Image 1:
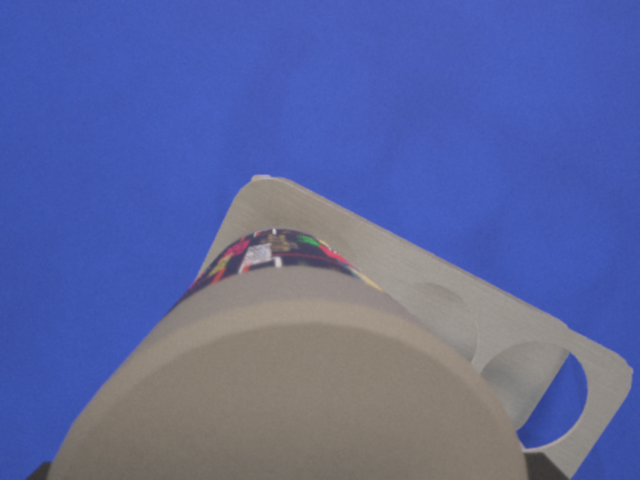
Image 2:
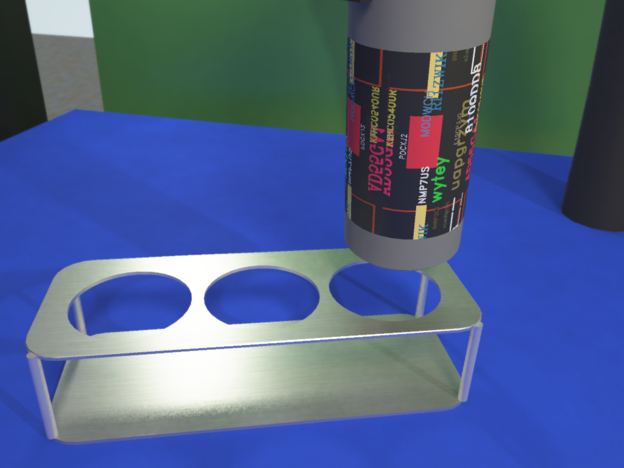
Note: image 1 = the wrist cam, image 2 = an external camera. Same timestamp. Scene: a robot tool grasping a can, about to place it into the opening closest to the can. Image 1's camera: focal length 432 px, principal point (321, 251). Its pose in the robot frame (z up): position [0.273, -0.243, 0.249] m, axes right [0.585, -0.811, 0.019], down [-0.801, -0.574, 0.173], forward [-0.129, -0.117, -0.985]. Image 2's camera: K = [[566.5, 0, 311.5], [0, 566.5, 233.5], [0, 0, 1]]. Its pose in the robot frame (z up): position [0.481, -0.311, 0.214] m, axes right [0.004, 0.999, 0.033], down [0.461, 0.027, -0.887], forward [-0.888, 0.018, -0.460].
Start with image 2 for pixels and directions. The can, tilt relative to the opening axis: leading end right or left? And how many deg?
right, 2°

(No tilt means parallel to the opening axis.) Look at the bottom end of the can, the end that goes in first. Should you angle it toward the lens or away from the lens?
toward

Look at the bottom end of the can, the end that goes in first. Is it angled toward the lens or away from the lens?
away

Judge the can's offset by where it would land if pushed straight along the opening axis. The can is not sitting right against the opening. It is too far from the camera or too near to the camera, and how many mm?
Too far from the camera, by 4.7 mm.

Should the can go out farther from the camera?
No
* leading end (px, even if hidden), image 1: (278, 297)
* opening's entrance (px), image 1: (298, 282)
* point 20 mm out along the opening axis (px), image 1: (297, 294)
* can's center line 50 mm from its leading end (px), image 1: (281, 336)
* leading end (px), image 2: (401, 239)
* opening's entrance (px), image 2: (384, 287)
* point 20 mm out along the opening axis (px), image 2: (388, 254)
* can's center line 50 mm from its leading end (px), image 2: (408, 149)
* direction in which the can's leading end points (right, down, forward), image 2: [0.02, 0.84, 0.54]
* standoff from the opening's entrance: 27.2 mm
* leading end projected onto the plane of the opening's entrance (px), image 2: (395, 284)
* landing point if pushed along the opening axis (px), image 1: (283, 281)

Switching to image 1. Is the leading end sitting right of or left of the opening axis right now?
left

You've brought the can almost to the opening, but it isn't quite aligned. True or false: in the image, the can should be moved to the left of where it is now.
False

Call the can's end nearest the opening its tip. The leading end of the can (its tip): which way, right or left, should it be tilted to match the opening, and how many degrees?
Right, 6°

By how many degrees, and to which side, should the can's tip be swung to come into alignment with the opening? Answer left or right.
6 degrees, right
